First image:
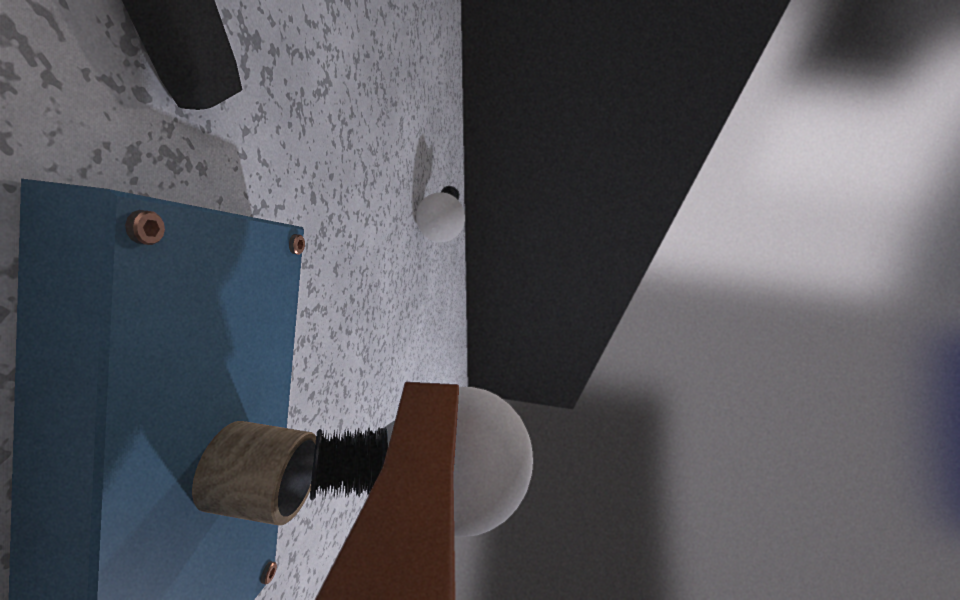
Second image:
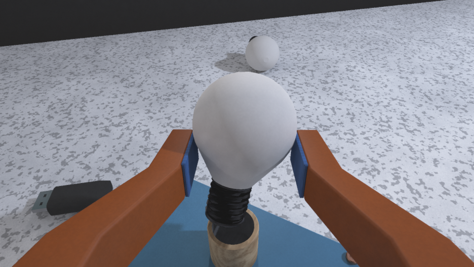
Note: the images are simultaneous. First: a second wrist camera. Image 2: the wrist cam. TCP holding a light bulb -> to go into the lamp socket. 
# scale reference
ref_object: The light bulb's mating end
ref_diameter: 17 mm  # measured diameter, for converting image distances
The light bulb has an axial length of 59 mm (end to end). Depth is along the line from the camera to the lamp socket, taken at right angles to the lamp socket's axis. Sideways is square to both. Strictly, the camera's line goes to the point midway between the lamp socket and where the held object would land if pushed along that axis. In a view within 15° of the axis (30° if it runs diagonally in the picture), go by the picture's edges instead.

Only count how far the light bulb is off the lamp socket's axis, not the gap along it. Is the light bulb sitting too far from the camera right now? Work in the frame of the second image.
Yes
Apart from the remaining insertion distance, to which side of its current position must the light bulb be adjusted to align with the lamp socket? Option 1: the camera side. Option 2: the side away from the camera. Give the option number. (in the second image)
1
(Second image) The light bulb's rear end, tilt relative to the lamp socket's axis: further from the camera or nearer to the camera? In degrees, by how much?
further, 21°
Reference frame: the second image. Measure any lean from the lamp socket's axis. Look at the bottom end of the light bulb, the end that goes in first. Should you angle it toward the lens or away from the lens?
away
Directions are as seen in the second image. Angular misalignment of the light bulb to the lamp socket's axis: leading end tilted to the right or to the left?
left
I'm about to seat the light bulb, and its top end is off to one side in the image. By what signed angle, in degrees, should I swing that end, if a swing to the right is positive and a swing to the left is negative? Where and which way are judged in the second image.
-14°
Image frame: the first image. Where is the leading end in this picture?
[313, 463]
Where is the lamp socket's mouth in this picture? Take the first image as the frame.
[299, 476]
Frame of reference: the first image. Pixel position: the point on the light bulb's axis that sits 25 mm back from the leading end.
[413, 459]
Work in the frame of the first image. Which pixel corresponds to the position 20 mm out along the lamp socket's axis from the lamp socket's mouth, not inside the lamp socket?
[376, 490]
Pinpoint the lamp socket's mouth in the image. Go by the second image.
[233, 225]
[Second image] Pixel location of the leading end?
[224, 216]
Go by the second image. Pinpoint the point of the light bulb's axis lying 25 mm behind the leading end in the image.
[236, 160]
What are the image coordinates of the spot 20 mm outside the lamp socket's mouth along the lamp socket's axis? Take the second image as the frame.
[231, 192]
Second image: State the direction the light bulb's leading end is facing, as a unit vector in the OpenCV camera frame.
[-0.20, 0.95, 0.26]
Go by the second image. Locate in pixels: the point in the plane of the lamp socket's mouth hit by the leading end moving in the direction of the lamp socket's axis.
[224, 221]
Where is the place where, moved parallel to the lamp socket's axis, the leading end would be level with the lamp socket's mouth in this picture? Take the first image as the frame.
[300, 461]
